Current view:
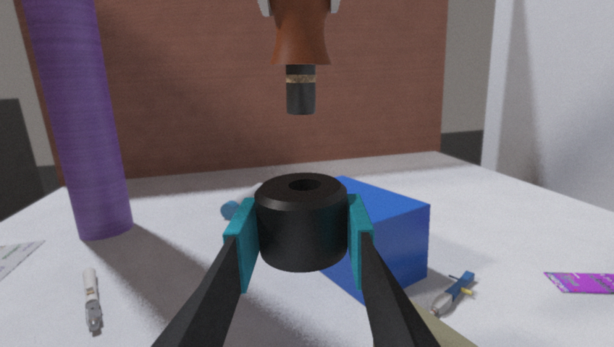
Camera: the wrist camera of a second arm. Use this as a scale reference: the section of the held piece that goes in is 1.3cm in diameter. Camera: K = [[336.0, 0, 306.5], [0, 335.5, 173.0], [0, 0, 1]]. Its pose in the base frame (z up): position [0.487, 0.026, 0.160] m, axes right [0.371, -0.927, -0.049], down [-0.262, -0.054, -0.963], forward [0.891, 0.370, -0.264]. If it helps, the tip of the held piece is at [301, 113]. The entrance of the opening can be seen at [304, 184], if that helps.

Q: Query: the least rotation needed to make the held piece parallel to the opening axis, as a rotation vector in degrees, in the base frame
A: [-1, -3, 0]

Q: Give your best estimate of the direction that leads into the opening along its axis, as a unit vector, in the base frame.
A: [0.06, 0.03, -1.00]

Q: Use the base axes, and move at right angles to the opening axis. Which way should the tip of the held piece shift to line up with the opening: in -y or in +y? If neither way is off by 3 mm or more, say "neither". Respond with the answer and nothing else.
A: -y

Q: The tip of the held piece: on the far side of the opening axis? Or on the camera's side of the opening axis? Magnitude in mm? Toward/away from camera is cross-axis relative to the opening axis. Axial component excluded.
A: Far side, 23 mm

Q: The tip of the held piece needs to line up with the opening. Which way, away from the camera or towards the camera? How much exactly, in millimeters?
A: Towards, 23 mm

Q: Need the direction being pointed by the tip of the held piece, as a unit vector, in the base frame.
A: [0.01, 0.05, -1.00]

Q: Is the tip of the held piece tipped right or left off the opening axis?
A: Left

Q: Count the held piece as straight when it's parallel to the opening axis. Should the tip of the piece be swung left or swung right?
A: It should be swung right.

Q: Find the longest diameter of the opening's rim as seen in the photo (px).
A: 33 px

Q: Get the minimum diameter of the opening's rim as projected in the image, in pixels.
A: 12 px

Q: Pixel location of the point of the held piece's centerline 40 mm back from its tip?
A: [300, 15]

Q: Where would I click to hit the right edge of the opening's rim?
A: [321, 183]

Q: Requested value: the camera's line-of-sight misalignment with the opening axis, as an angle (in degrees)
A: 69°

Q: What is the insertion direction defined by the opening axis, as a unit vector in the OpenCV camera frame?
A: [0.05, 0.94, 0.33]

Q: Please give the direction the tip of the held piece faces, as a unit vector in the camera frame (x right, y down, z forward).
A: [0.00, 0.96, 0.29]

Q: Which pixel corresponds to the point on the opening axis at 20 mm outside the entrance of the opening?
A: [302, 136]

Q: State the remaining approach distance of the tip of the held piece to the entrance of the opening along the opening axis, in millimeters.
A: 25 mm

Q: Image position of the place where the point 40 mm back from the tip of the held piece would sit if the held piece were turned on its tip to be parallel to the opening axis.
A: [296, 15]

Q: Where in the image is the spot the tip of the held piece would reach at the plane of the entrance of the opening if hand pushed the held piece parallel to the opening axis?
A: [303, 166]
